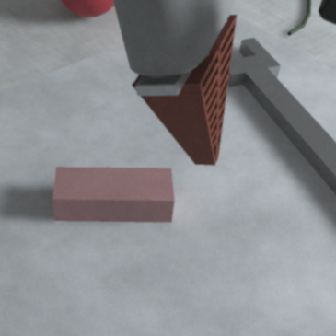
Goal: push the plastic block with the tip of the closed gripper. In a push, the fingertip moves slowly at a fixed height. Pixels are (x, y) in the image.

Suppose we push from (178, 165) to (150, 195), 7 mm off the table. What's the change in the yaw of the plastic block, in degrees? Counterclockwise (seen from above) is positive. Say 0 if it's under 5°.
-23
